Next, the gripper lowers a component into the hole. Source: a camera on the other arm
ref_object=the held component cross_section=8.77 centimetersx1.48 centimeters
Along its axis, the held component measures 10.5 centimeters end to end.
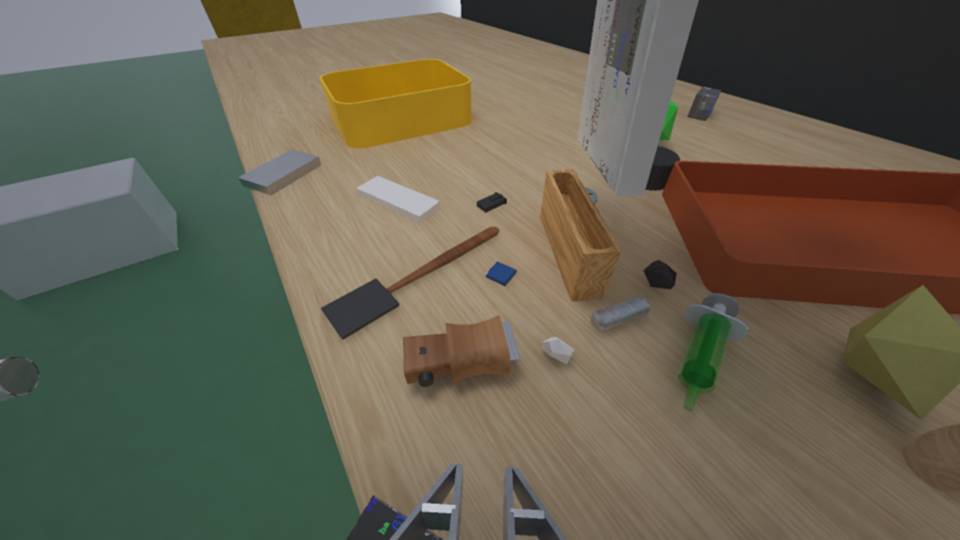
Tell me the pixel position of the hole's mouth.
[578, 204]

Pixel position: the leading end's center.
[604, 162]

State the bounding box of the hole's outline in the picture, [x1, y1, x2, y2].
[554, 171, 609, 248]

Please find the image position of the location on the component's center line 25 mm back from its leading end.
[613, 116]

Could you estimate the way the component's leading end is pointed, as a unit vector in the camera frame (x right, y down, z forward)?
[0.03, 0.79, 0.61]

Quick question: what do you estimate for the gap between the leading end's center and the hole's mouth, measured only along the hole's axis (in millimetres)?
35

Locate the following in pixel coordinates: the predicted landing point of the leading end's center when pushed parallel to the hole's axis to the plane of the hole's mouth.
[590, 213]

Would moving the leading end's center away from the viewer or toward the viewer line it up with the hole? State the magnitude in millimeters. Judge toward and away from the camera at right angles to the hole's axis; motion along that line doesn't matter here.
7 mm away

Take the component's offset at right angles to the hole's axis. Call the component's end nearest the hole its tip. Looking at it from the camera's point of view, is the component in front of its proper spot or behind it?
front

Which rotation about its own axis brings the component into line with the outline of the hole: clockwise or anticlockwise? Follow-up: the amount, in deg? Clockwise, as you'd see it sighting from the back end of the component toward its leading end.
6° anticlockwise

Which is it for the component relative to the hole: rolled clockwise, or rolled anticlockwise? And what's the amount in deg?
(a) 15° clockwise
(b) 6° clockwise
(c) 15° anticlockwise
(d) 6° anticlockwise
b

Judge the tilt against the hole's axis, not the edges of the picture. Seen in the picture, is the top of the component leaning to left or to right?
left

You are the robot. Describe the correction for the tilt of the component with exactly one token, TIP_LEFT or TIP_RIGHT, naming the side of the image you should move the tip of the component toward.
TIP_LEFT

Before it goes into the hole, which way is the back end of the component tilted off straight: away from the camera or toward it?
The back end is tilted 7° away from the camera.

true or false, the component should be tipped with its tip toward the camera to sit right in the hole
false
